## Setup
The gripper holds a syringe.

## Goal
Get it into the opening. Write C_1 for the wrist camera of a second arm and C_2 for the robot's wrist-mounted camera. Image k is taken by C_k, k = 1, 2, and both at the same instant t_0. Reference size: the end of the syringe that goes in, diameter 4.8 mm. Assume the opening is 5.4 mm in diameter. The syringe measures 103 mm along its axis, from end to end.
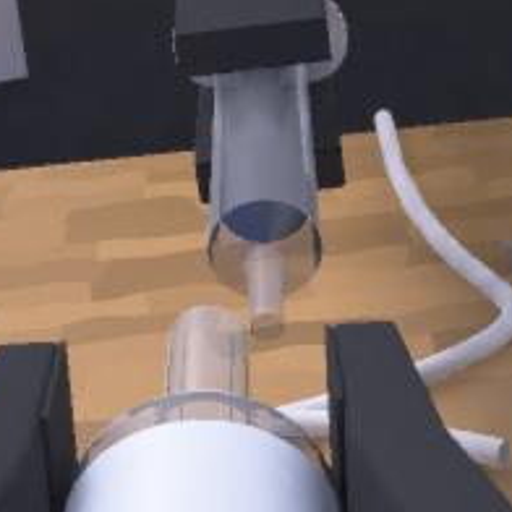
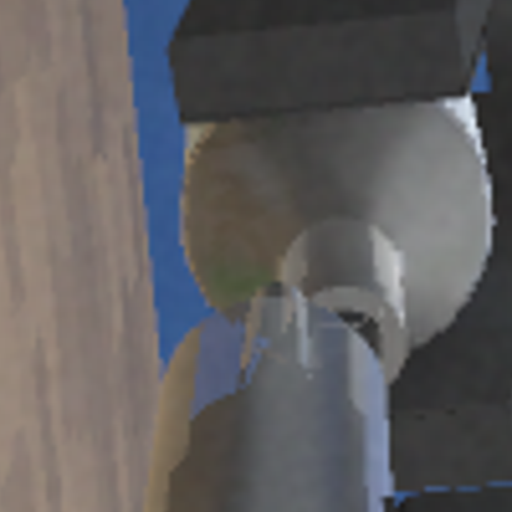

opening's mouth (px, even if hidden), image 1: [208, 339]
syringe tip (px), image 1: [266, 327]
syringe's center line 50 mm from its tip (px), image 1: [262, 137]
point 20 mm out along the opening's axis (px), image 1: [211, 245]
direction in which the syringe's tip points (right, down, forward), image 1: [0.04, 0.43, -0.90]
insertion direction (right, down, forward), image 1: [0.04, 0.44, -0.89]
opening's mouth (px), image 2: [345, 344]
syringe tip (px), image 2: [278, 307]
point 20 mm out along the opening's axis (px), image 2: [352, 453]
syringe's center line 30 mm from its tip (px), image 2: [270, 482]
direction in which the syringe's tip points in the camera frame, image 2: [-0.04, -0.26, 0.97]
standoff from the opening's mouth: 7.6 mm
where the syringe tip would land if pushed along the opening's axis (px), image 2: [278, 270]
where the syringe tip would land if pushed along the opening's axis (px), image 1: [268, 366]

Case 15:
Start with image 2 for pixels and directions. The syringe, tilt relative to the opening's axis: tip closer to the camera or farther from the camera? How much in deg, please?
farther, 0.1°

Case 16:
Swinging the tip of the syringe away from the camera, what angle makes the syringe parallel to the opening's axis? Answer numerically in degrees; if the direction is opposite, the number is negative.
-0.1

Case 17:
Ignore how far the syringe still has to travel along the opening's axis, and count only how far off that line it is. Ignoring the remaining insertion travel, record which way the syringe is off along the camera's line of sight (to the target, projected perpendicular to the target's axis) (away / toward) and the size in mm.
Toward, 5.8 mm
